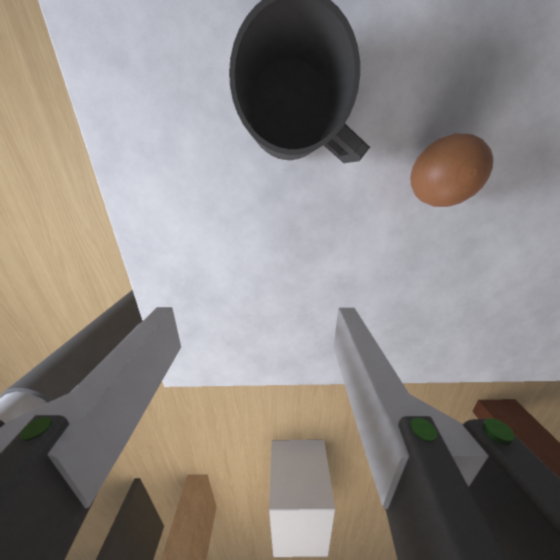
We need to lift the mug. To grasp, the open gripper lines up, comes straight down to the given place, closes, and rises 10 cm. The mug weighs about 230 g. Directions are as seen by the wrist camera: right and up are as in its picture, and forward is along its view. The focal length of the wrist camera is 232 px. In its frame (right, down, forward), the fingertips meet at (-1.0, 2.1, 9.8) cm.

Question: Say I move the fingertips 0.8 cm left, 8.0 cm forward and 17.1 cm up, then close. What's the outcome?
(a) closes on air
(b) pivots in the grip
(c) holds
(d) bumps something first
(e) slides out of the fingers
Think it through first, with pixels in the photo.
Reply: Open fingertips: (213, 83) and (300, 83)
Their height above the table: 5.0 cm
Way in: clear.
The fingers overlap it by 3.5 cm from their tips.
Width at the pads: 0.7 cm
Once gripped, the pads press on it head-on.
Weight: about 230 g
Center of mass: (296, 107), 4.5 cm horizontally from the middle of where it's gripped
The pads can hold that.
Answer: c

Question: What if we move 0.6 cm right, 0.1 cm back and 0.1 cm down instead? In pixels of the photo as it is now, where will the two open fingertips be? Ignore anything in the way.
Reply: (190, 331) and (350, 331)

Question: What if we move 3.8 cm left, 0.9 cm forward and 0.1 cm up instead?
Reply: (103, 321) and (248, 321)

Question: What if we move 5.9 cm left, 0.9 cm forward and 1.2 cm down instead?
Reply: (58, 350) and (203, 350)

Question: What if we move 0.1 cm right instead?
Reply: (178, 327) and (337, 328)

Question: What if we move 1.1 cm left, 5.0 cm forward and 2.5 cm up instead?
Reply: (194, 273) and (299, 273)

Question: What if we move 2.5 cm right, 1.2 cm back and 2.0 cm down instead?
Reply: (230, 388) and (410, 388)

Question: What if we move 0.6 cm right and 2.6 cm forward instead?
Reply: (210, 318) and (335, 318)
